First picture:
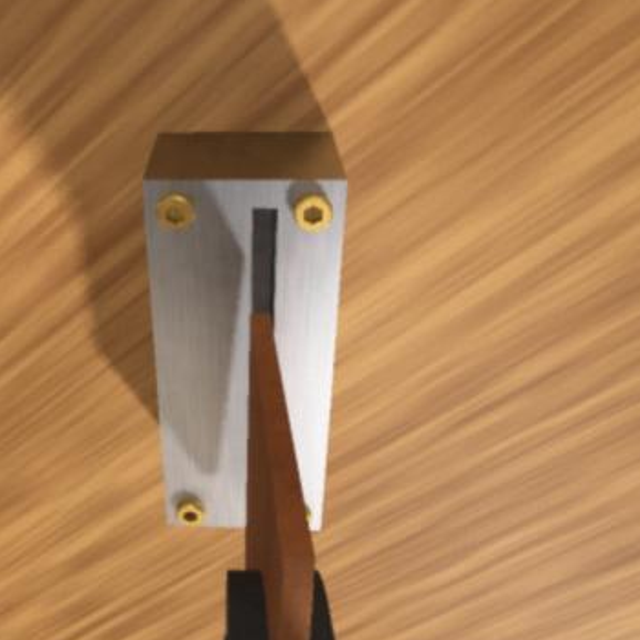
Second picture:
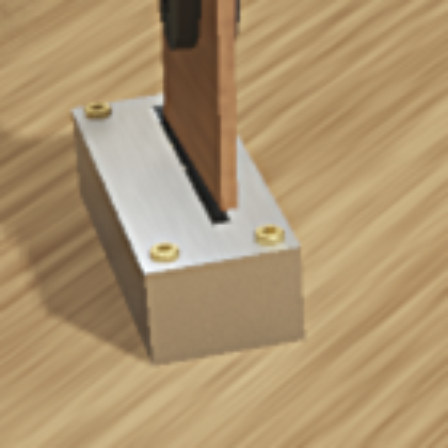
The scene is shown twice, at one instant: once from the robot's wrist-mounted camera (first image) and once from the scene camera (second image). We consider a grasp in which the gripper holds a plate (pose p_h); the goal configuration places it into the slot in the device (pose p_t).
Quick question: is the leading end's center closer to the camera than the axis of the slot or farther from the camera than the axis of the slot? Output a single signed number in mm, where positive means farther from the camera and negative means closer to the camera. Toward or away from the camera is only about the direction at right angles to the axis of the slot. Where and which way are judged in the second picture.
-16.8
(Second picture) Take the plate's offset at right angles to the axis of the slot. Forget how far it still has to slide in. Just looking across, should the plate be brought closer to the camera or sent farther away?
farther away
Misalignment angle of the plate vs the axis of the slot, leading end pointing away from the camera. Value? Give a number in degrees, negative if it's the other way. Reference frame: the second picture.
-6
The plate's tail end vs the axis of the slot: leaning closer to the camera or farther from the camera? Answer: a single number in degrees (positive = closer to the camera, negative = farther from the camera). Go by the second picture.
-6
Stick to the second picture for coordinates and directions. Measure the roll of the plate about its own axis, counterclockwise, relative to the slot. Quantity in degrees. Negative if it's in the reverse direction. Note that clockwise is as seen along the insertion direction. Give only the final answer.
-1
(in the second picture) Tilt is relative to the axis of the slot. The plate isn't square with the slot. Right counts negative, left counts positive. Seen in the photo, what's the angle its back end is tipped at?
-2°
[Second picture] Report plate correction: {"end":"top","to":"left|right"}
{"end":"top","to":"left"}
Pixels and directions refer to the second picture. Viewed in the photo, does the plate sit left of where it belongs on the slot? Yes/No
No
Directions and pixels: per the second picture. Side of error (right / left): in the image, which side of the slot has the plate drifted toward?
Right
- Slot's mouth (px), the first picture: (261, 358)
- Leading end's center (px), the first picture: (255, 457)
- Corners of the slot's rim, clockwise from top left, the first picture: (252, 208), (276, 209), (269, 477), (250, 476)
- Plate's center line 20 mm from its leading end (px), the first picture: (264, 542)
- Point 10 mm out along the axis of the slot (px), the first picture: (262, 394)
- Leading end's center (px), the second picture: (199, 159)
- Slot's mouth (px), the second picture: (189, 161)
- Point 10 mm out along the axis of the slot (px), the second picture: (186, 121)
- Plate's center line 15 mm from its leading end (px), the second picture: (197, 95)
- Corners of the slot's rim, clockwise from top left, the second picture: (151, 105), (168, 103), (231, 221), (212, 225)
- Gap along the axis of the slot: 8.6 mm
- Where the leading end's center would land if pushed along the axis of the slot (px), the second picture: (201, 194)
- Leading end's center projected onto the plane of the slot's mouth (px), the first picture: (255, 424)
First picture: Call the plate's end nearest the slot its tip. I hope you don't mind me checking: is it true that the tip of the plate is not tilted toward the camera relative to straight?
Yes
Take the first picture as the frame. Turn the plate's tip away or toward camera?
toward
